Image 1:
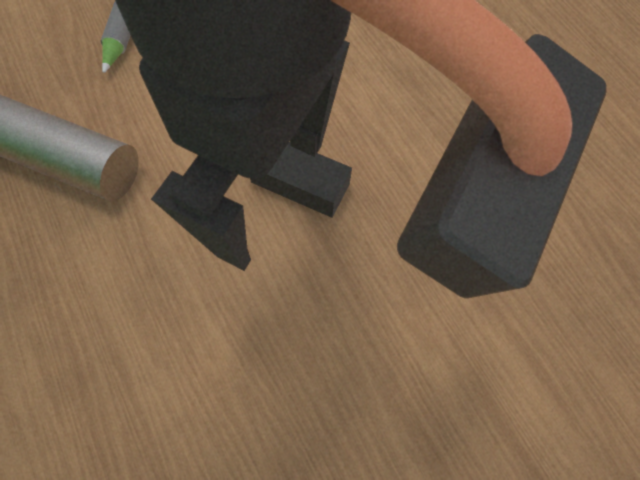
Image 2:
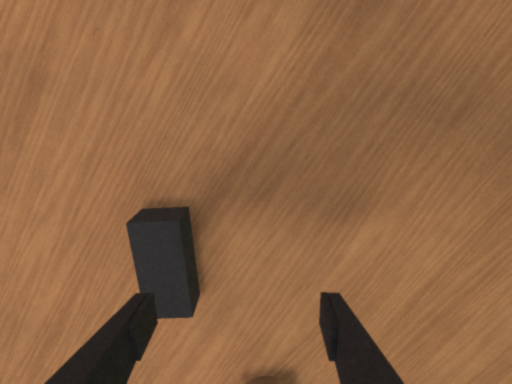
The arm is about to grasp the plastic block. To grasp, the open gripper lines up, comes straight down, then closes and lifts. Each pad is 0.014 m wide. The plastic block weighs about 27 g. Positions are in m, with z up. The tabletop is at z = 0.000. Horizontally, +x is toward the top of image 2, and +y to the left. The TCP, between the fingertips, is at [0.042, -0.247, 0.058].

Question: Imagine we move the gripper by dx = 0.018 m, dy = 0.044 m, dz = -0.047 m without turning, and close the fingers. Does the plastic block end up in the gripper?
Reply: Yes.
